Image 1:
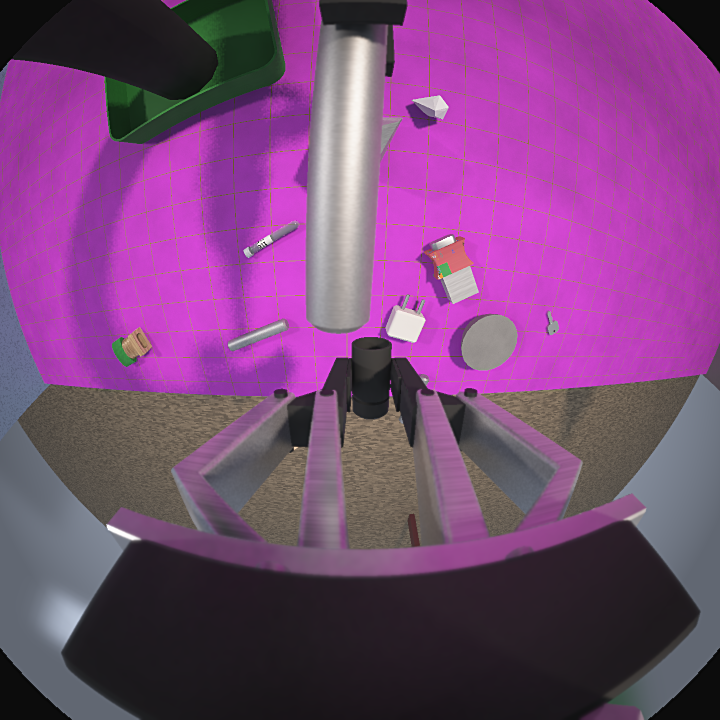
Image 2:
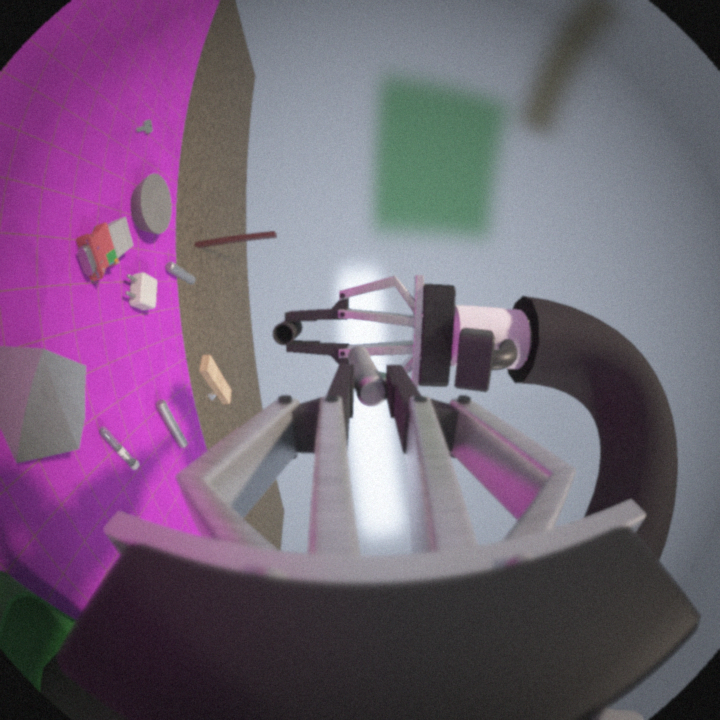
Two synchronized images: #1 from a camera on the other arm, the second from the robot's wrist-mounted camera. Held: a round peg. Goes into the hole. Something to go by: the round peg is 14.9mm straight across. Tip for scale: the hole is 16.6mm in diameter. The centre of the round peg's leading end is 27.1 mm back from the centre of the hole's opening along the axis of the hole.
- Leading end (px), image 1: [337, 324]
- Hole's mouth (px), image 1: [371, 343]
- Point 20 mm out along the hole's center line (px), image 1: [372, 301]
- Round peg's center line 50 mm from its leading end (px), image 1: [347, 108]
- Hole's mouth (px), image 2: [283, 334]
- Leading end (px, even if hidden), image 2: [358, 355]
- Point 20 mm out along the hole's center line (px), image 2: [276, 339]
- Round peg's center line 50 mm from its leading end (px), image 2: [365, 374]
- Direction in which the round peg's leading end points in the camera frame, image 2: [-0.09, -0.22, 0.97]
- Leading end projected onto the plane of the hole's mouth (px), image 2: [358, 347]
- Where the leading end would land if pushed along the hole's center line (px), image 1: [340, 420]

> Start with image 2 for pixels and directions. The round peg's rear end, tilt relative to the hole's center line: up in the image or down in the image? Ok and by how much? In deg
Up, 3°

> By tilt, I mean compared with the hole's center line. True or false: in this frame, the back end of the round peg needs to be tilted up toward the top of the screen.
False

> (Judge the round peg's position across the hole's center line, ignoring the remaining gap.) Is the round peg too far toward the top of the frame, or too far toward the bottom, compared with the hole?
Too far toward the bottom

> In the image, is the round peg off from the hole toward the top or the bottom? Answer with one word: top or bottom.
bottom

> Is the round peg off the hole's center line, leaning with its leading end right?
No

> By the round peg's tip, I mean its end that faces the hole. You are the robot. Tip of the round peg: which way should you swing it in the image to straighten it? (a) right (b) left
a

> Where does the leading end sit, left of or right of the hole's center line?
Right

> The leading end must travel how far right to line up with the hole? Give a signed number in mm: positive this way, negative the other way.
-61.9

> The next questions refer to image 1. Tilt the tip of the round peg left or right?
Right

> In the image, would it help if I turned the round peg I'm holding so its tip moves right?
Yes
